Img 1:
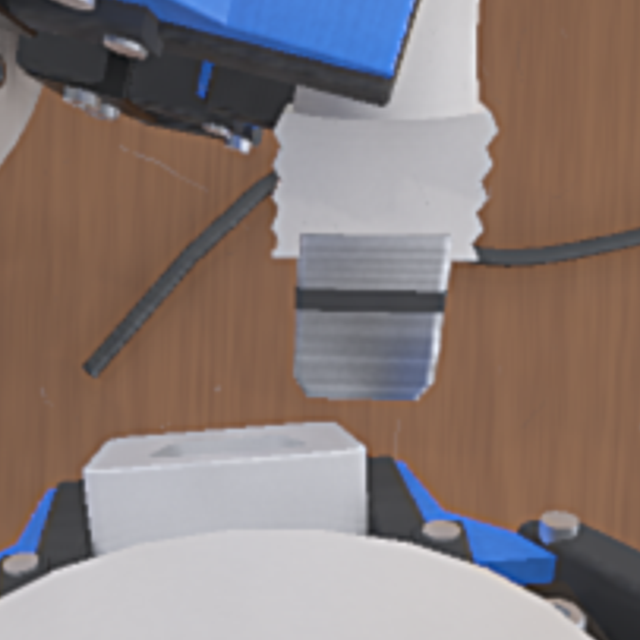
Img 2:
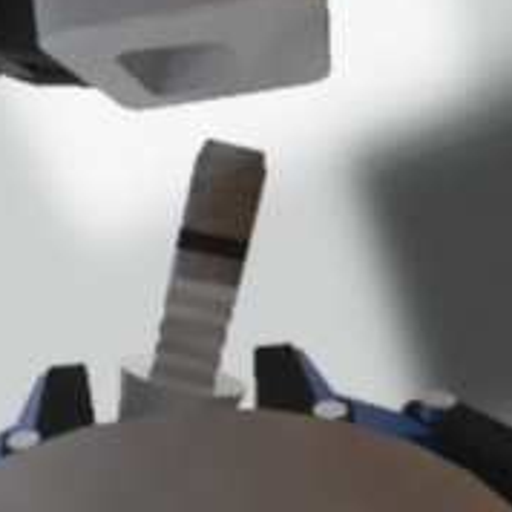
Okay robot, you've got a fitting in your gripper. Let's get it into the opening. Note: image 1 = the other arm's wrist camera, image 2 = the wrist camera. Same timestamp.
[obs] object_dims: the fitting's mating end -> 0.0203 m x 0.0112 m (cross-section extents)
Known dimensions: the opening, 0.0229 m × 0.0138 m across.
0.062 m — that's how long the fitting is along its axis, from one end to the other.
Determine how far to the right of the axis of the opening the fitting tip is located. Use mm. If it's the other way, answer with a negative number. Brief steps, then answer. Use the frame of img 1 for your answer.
Tip at (361, 386), opening at (226, 445)
Gap along the axis ≈ 6.8 mm
Pushed straight in, it lands at (362, 431)
Its miss has a component of 136.6 px to the right
Scale that way ≈ 6.61 px/mm
Offset = 136.6 / 6.61 = 20.7 mm
So: +20.7
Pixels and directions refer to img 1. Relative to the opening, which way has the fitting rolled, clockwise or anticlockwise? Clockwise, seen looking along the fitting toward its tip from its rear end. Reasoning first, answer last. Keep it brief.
Across its tip, its midline runs from (307, 384) to (416, 388)
Matched to the opening, that would run from (307, 388) to (415, 384)
So it's rolled about 9° clockwise
So: clockwise
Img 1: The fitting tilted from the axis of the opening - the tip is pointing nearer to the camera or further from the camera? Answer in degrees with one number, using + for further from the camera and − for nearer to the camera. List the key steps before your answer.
If it were straight, the fitting would be seen about 85° from end-on
It's seen about 67° from end-on
Its rear end leans 85 - 67 = 18° nearer to the camera, so its tip points further from the camera
So: +18
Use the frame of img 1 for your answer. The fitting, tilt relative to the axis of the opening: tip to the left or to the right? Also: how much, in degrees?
left, 4°
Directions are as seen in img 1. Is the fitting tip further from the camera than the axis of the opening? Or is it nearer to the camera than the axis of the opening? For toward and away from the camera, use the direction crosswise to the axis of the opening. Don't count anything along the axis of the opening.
further
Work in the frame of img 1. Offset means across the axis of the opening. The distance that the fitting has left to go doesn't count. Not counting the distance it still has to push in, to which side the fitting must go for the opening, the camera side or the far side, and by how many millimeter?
To the camera side, 5.0 mm.
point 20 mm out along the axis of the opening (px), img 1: (216, 307)
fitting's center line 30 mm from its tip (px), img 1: (378, 172)
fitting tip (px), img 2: (235, 147)
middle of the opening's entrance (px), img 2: (185, 70)
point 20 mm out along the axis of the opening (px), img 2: (199, 228)
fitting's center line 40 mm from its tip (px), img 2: (180, 387)
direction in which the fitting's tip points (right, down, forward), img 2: [0.21, -0.93, -0.29]
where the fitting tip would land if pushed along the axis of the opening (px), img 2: (231, 101)
